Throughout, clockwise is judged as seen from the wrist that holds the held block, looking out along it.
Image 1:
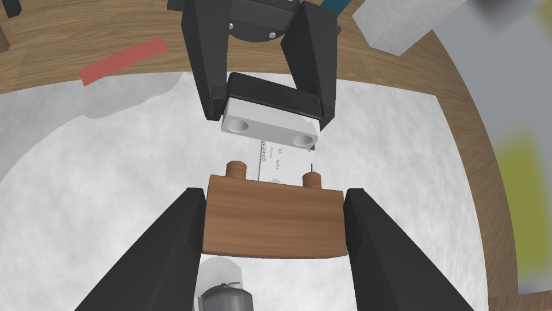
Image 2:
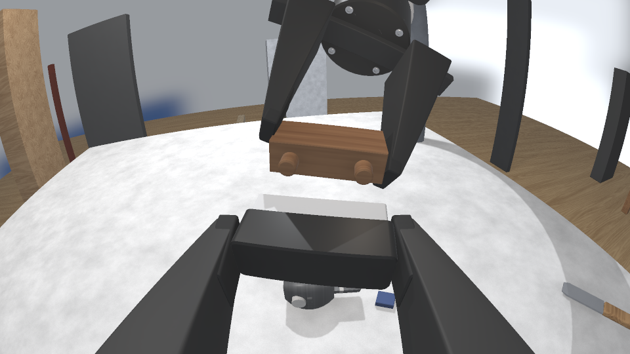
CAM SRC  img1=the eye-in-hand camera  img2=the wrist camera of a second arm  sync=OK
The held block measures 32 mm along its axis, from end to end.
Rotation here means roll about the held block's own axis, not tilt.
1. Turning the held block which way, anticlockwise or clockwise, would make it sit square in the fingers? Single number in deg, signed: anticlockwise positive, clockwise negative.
+18
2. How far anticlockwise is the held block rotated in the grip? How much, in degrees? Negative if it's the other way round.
-18
